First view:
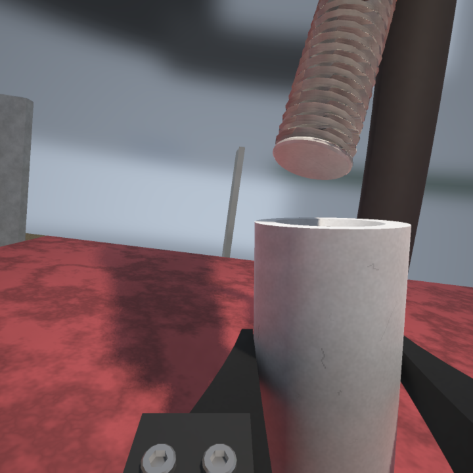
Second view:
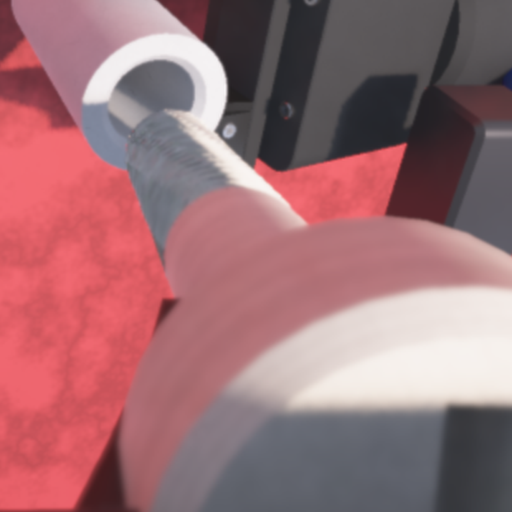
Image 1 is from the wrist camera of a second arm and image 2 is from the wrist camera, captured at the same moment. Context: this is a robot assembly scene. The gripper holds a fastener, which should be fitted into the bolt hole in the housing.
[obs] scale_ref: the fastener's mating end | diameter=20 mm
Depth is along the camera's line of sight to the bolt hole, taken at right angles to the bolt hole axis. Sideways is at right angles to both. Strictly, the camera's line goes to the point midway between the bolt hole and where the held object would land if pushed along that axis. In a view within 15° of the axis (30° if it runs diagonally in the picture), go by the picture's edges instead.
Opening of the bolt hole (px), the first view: (327, 221)
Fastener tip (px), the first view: (310, 163)
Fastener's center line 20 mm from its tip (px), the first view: (330, 92)
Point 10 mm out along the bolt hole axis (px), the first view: (328, 180)
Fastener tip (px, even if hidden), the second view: (169, 153)
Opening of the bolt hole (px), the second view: (155, 105)
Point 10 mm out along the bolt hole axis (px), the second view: (172, 126)
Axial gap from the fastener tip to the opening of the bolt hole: 0.0142 m
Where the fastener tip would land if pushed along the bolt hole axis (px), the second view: (146, 122)
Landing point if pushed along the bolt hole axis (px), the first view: (308, 221)

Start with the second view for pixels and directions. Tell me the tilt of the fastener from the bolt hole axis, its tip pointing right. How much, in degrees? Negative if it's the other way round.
1

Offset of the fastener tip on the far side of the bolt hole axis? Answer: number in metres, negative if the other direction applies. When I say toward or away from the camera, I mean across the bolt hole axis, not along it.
0.0021

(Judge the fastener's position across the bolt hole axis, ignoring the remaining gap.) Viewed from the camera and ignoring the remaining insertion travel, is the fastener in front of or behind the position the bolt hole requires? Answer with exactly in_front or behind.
behind

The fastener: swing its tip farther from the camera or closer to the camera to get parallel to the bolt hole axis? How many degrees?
24° closer

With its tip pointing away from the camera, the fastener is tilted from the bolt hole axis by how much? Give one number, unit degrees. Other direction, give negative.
24

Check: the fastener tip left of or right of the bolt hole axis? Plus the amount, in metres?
0.0039 m left
